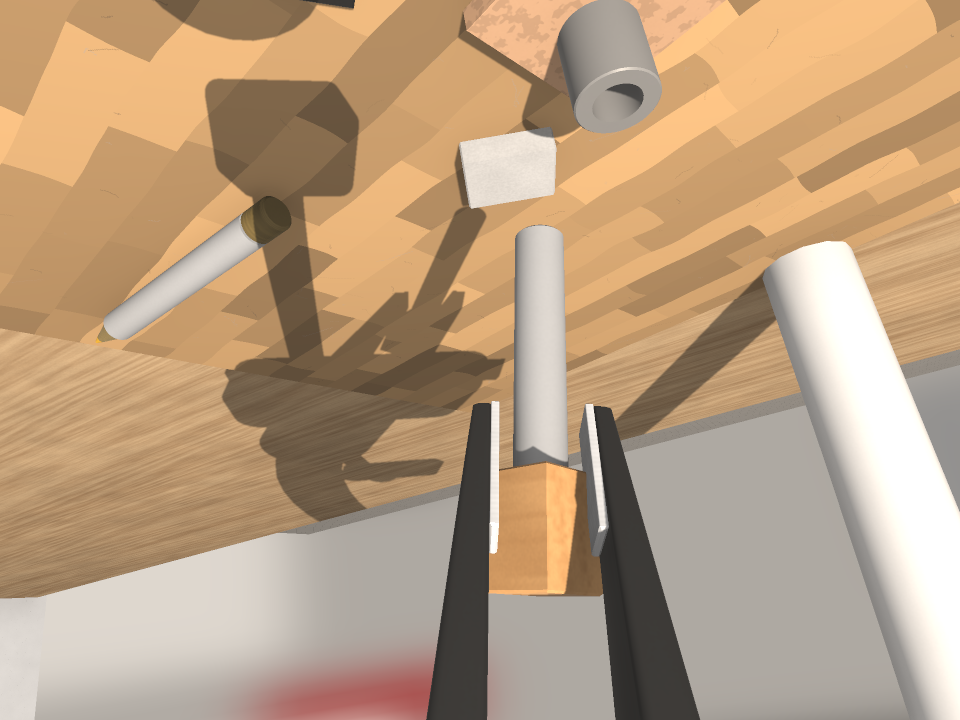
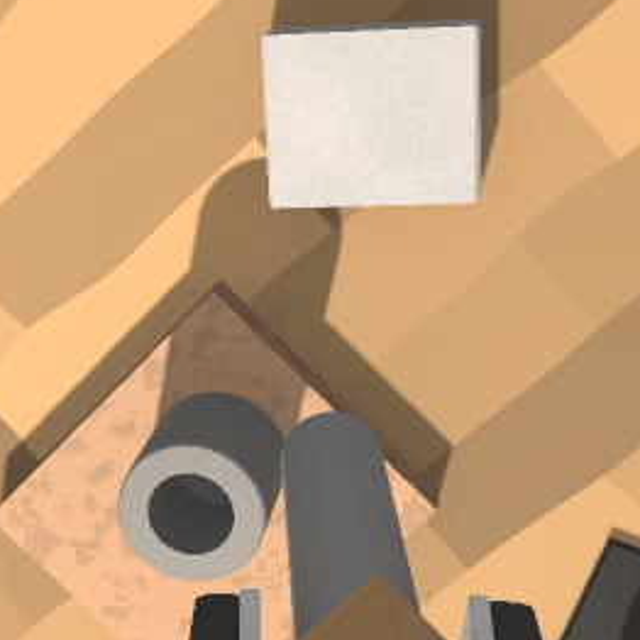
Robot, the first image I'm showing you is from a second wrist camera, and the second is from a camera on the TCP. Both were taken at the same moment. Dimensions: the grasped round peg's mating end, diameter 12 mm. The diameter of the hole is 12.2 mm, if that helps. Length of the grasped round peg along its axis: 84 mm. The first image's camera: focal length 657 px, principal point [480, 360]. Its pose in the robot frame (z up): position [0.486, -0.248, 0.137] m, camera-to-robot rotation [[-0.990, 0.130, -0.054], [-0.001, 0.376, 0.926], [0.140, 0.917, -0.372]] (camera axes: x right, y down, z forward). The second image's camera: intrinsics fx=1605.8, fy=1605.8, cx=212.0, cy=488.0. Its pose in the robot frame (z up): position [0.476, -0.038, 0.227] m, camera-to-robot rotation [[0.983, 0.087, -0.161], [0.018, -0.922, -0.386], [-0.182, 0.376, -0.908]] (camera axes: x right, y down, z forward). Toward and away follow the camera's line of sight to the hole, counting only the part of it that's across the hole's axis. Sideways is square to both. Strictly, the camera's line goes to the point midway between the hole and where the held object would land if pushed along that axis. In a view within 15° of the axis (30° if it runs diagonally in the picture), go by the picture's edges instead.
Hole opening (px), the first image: [617, 103]
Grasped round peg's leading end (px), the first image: [539, 236]
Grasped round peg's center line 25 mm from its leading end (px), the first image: [539, 328]
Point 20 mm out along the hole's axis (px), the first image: [637, 172]
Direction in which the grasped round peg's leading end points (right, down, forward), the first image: [0.03, -0.93, 0.36]
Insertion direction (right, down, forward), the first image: [-0.14, -0.92, 0.37]
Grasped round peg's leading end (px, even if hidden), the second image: [331, 457]
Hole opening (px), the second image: [190, 514]
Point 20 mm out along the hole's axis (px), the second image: [159, 576]
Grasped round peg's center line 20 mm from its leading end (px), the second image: [341, 523]
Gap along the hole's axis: 21.9 mm
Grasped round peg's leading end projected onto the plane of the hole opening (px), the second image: [350, 397]
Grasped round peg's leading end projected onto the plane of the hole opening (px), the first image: [524, 165]
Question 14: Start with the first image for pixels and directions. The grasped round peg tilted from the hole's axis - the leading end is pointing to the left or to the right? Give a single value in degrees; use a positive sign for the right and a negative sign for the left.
10
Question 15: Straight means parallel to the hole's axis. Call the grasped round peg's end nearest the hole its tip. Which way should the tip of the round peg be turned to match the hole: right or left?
Left
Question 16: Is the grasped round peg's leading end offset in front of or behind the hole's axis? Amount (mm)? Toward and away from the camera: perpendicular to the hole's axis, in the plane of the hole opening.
12.2 mm behind
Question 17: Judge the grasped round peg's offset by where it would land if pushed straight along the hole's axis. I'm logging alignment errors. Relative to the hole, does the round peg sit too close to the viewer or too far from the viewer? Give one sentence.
It sits too far from the viewer.
